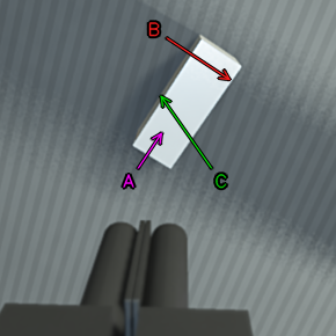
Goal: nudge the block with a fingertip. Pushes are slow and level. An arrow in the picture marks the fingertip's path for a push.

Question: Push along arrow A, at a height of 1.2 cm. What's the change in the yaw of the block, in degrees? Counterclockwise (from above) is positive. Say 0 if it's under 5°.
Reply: 0

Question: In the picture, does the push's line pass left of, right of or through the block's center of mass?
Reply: Through it

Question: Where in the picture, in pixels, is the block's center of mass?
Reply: (185, 100)

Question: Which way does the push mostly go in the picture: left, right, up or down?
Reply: up

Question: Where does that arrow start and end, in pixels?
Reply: From (138, 168) to (161, 133)
